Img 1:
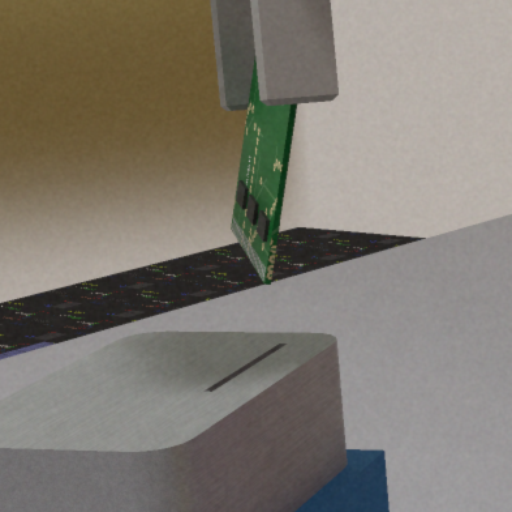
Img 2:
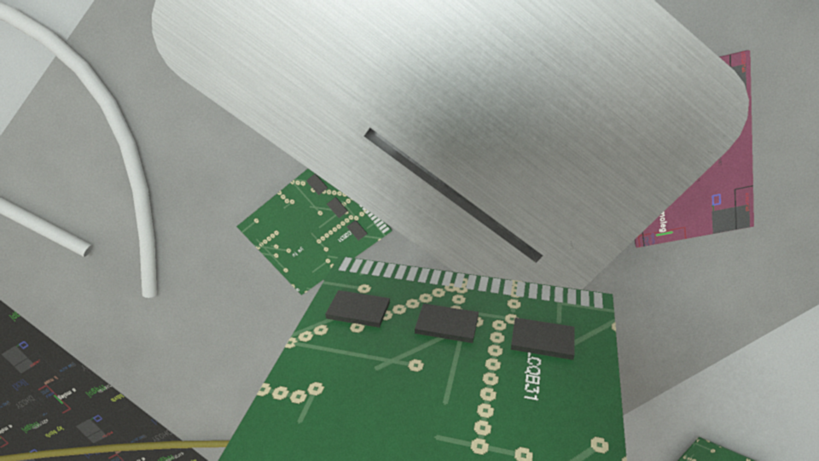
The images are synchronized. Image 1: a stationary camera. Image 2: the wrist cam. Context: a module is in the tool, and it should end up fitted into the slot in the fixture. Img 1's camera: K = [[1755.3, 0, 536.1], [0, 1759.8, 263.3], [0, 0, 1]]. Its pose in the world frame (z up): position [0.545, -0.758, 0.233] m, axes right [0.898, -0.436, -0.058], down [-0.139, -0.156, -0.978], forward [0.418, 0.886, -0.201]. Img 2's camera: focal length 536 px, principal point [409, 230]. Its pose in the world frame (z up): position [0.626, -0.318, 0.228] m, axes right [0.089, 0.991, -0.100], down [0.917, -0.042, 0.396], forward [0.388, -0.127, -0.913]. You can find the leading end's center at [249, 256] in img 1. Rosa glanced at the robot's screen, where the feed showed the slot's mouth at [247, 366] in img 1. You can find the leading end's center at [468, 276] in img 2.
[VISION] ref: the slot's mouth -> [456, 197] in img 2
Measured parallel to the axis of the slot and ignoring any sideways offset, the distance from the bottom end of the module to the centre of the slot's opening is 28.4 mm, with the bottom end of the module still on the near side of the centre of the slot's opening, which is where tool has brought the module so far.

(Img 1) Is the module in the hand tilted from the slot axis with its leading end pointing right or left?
Left
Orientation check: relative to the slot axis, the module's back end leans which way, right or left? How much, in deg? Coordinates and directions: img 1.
Right, 13°
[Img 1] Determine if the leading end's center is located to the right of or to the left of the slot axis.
Right
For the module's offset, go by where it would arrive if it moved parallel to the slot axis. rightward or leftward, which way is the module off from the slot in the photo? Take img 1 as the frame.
rightward
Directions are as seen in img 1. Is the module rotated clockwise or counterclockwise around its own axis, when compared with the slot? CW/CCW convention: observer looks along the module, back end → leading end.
Counterclockwise
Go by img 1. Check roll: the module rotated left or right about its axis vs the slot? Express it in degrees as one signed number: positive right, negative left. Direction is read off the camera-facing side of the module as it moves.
+35
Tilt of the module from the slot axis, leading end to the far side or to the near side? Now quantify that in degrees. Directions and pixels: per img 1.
Far side, 7°
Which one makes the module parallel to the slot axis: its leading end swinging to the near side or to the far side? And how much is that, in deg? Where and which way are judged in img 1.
Near side, 7°
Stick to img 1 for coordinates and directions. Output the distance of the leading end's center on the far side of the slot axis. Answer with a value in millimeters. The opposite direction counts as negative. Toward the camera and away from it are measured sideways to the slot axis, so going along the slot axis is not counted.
+3.4
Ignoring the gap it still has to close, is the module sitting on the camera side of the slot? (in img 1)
No
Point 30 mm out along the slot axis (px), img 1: [236, 253]
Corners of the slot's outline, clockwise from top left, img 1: [203, 391], [279, 343], [287, 343], [212, 391]
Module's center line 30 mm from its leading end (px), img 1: [265, 144]
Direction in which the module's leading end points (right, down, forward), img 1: [-0.18, 0.95, 0.27]
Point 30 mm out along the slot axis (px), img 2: [452, 259]
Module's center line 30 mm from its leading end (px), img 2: [429, 427]
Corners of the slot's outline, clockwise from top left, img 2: [369, 127], [543, 255], [536, 263], [363, 136]
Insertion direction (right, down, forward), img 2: [0.10, -0.40, 0.91]
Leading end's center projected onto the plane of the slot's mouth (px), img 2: [468, 214]
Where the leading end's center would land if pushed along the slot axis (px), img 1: [259, 362]
